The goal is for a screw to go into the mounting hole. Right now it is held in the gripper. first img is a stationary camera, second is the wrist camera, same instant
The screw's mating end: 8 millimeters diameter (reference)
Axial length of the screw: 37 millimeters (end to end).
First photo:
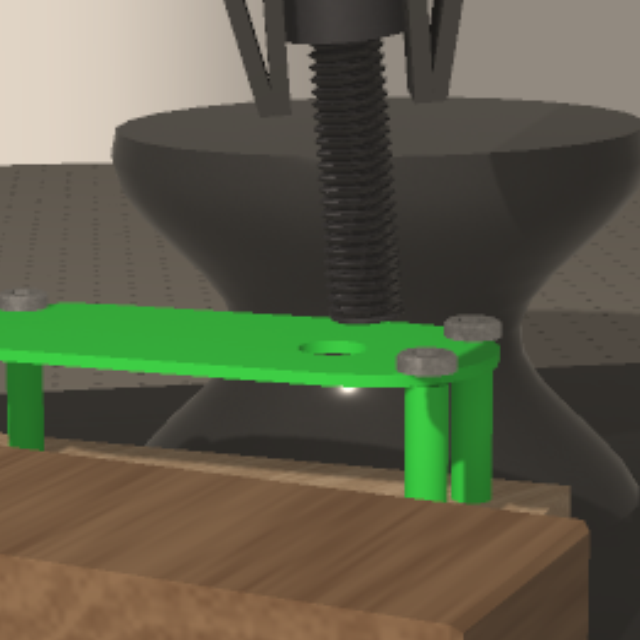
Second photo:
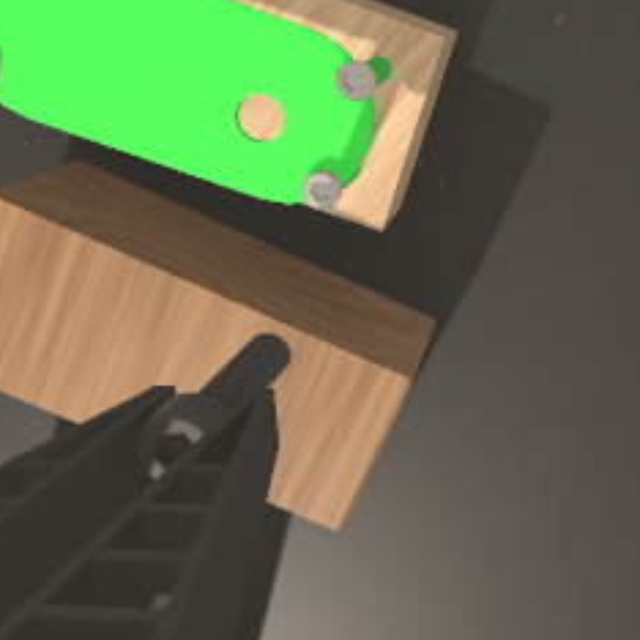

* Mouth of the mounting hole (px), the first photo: (333, 347)
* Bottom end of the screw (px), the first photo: (366, 316)
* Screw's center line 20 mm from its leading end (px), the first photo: (352, 128)
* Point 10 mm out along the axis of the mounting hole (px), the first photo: (332, 267)
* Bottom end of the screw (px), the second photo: (269, 353)
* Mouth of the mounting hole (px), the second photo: (259, 118)
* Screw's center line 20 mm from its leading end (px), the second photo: (224, 402)
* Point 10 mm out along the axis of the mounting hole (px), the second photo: (242, 126)
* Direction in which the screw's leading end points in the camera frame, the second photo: [0.06, -0.29, 0.95]
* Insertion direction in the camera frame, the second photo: [-0.01, -0.26, 0.97]
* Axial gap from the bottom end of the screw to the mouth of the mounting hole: 1.2 cm
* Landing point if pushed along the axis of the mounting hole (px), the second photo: (287, 330)
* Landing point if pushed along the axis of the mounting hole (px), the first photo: (366, 425)
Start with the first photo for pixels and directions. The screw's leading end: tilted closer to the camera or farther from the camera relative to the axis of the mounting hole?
Farther
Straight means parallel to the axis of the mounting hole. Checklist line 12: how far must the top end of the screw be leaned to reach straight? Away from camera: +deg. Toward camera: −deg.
2°
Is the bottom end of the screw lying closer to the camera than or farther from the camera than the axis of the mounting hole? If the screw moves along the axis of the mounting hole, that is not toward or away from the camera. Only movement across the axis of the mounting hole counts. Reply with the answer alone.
Closer
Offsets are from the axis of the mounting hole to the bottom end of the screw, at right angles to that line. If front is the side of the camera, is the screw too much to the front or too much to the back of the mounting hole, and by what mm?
Too much to the front, 39 mm.
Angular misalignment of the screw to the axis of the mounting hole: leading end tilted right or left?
Right
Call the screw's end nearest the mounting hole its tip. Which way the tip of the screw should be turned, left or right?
It should be turned to the left.
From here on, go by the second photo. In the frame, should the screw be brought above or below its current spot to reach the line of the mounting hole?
Above
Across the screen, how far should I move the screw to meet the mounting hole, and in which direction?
2 mm to the left
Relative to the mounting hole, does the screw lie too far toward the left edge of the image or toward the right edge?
It lies too far toward the right edge.
